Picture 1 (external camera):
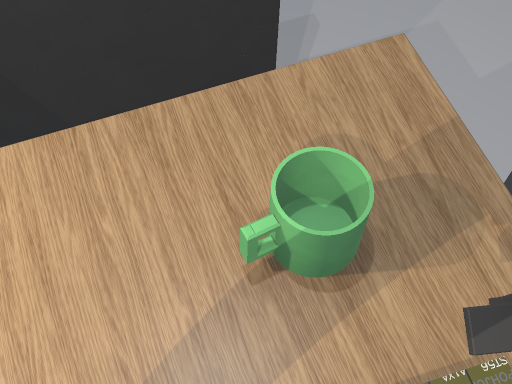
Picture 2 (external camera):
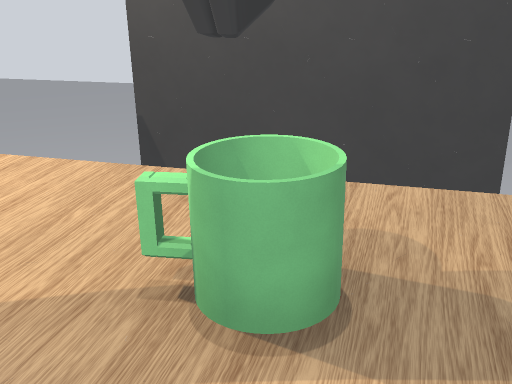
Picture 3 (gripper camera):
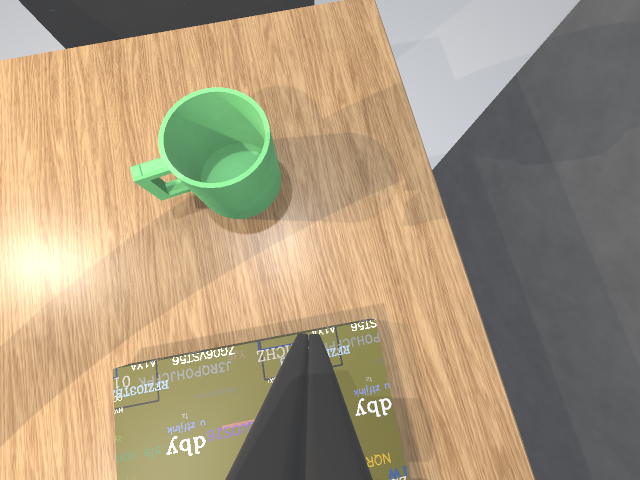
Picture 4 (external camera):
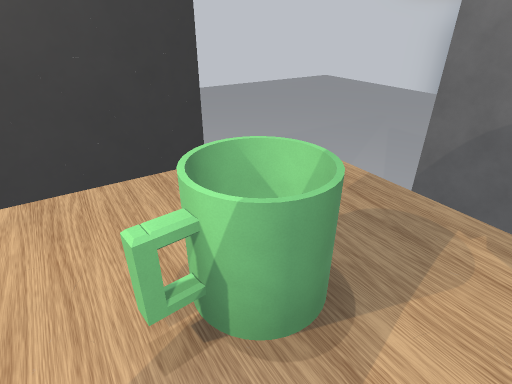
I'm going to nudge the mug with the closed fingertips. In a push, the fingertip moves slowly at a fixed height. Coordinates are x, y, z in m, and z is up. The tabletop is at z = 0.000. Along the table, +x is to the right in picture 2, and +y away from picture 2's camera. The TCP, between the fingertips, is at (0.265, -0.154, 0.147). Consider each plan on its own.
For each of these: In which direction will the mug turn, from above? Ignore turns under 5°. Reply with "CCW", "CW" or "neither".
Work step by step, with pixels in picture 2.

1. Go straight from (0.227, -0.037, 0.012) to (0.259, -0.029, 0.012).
Center of mass: (255, 236)
Path: (173, 305) to (242, 295)
Looking along the push, its line passes 0.024 m right of the center of mass.
Pushing on the right turns it counterclockwise.
Answer: CCW

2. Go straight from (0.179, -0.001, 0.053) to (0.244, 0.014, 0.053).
Center of mass: (255, 236)
Path: (84, 197) to (214, 185)
Looking along the push, its line passes 0.023 m left of the center of mass.
Pushing on the left turns it clockwise.
Answer: CW
